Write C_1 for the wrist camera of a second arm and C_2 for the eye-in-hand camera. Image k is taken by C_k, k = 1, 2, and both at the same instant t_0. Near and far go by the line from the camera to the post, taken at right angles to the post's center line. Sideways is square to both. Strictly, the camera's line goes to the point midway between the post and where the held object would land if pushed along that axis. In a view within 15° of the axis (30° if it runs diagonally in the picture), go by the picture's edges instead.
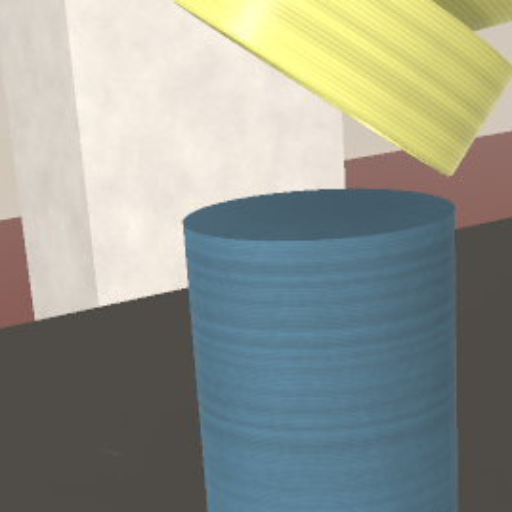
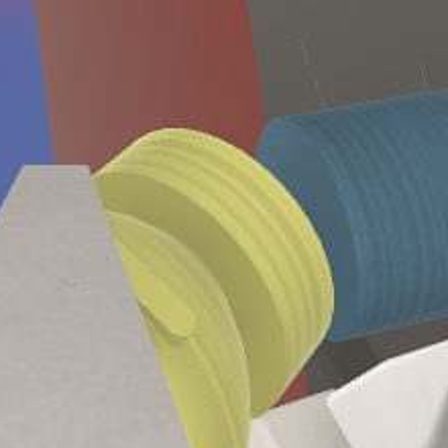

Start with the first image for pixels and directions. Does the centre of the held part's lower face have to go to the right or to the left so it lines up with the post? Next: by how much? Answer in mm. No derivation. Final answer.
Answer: 0.0 mm
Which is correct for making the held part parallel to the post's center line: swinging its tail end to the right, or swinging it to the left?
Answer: Left
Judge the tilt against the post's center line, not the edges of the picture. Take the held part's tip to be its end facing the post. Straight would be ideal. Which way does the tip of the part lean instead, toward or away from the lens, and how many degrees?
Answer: Toward the lens, 7°
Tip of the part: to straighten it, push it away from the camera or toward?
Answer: Away
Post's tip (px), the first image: [318, 212]
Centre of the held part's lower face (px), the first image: [312, 90]
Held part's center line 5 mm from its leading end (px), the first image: [341, 39]
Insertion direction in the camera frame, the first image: [0.06, 0.91, 0.41]
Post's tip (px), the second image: [301, 226]
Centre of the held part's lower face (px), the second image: [217, 243]
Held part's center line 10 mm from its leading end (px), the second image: [168, 293]
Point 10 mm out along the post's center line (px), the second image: [223, 241]
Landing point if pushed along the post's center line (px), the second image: [301, 226]
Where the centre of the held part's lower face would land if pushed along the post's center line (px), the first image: [318, 212]
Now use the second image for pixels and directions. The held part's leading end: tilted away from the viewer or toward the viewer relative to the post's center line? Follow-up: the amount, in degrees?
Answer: Away, 27°
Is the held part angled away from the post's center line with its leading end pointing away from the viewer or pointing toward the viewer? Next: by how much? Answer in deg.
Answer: Away, 27°
